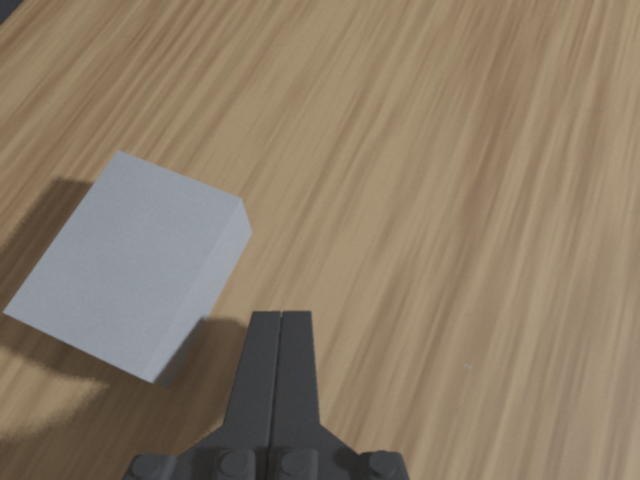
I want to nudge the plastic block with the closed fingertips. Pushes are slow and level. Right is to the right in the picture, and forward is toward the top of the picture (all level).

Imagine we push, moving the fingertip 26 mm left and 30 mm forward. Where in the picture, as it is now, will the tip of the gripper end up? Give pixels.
(194, 227)

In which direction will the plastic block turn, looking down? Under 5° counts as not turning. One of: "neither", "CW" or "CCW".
CCW

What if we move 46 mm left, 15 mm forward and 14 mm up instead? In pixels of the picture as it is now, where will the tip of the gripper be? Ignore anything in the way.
(93, 260)
